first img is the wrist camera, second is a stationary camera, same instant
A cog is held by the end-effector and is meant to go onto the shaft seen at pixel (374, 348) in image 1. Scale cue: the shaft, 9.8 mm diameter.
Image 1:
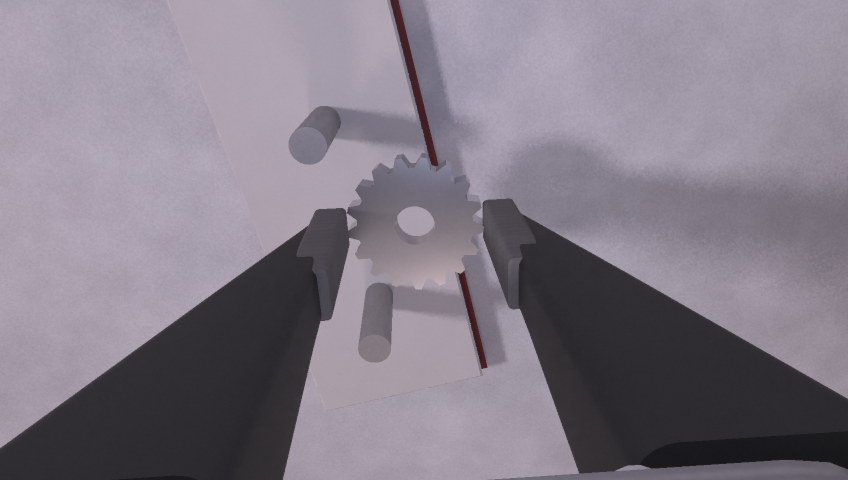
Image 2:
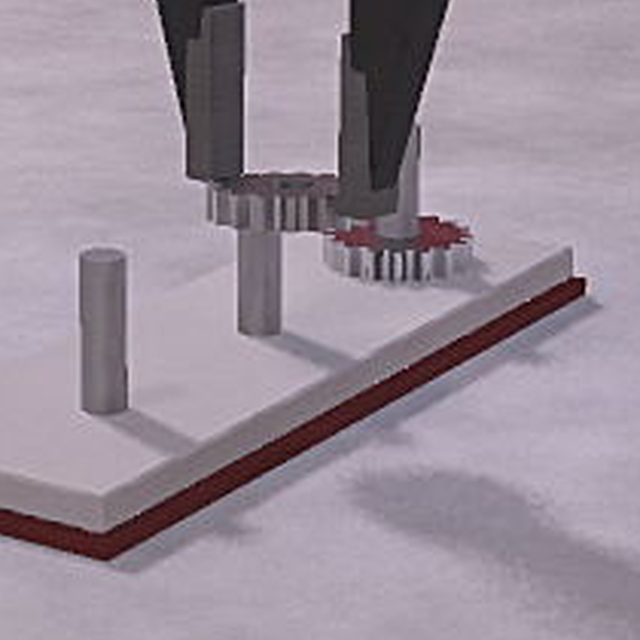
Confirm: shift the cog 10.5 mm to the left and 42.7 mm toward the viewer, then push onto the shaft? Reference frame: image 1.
No. That move goes the wrong way. Tilt the cog's rear end 4 degrees to the right and 4 degrees away from the viewer, pivoting on its leading end. Move the cog 10.5 mm to the left and 42.7 mm away from the viewer. Then slide it straight on.
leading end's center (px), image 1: (416, 218)
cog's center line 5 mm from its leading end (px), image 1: (415, 223)
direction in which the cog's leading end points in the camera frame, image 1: [0.03, -0.30, 0.95]
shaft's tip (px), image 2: (102, 255)
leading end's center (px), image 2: (289, 218)
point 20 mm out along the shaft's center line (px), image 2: (101, 163)
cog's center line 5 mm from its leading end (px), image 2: (289, 195)
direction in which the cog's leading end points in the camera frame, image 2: [0.03, 0.99, 0.15]
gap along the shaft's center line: 2.1 mm
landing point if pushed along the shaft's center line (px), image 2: (289, 228)
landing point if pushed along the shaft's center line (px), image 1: (416, 215)

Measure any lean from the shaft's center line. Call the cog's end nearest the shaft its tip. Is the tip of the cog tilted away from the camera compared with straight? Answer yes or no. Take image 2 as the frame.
no

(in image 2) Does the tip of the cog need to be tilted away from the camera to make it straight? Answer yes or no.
yes
